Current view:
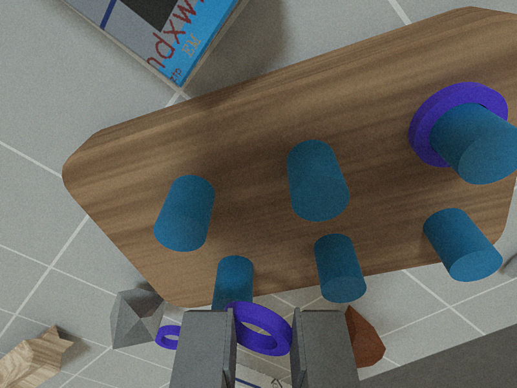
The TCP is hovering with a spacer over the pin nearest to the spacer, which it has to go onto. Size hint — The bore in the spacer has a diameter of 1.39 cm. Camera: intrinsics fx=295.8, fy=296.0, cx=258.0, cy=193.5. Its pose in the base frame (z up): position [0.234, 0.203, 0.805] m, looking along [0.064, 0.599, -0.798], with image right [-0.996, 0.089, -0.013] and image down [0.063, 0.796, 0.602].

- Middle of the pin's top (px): (231, 310)
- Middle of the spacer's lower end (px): (258, 322)
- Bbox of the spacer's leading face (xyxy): [225, 300, 293, 342]
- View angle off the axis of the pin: 59°
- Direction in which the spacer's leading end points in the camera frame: [0.35, -0.62, 0.70]
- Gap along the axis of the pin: 8.5 mm
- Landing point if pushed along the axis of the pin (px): (258, 296)

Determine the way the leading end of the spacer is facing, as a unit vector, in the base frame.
[-0.34, -0.04, -0.94]

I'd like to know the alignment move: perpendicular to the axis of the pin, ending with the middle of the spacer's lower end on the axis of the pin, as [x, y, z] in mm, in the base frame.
[9.5, 7.1, 0.0]

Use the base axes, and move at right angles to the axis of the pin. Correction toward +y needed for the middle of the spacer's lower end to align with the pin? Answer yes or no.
Yes

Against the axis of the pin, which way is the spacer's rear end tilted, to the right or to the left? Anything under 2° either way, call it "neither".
Left

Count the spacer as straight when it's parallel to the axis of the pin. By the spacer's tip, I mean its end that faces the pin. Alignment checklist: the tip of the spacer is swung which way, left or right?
right

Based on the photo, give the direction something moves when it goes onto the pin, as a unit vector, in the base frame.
[0.00, 0.00, -1.00]

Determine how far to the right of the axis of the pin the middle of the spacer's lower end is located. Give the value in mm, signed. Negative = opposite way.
8.3

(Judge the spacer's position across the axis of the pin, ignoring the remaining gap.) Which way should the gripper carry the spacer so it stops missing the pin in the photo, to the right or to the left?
It should carry it to the left.

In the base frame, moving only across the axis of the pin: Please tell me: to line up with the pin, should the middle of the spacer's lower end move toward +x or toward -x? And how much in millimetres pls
+x, 9.5 mm

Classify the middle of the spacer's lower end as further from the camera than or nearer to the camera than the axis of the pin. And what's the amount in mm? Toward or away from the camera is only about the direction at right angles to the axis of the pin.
Nearer, 8.5 mm

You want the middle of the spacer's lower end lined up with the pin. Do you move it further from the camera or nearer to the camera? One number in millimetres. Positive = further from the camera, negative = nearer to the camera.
8.5

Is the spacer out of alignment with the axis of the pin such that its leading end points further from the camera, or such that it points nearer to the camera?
Nearer

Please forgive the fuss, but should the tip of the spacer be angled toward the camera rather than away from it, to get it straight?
No
